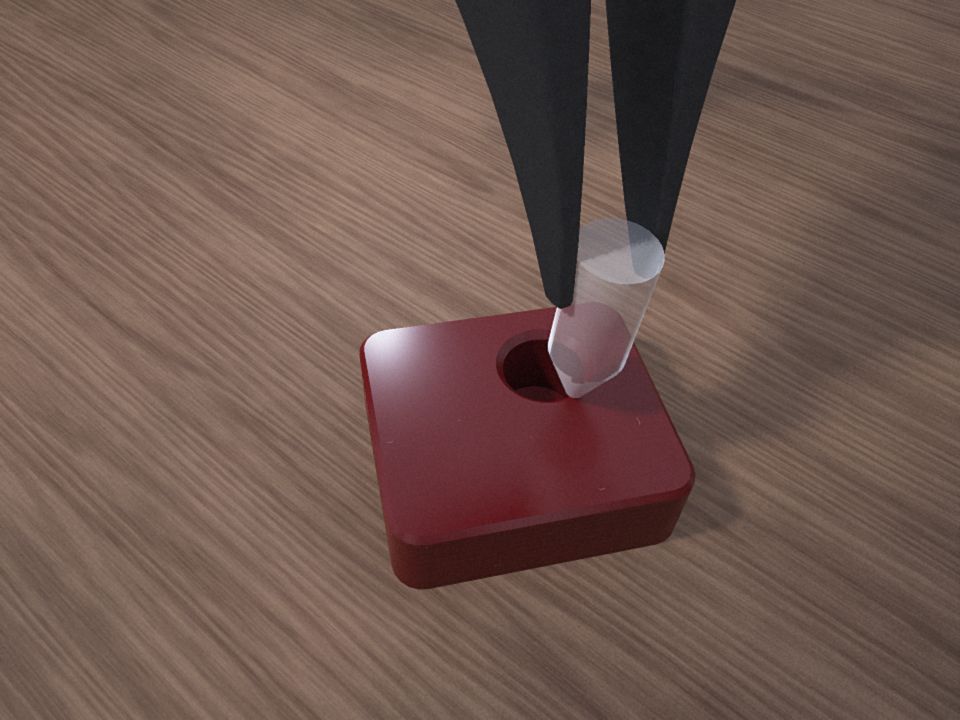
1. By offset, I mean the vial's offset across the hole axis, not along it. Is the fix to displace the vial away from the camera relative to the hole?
Yes

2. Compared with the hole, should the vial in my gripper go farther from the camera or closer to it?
It should go farther from the camera.

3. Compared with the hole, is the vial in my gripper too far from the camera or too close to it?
It's too close to the camera.

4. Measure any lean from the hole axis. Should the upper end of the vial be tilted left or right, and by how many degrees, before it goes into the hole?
Left, 4 degrees

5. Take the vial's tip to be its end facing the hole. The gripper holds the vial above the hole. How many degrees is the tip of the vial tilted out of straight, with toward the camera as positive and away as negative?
-4°

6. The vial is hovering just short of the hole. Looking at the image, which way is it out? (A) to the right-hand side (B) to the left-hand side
A

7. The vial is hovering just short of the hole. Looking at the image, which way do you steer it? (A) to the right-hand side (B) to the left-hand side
B
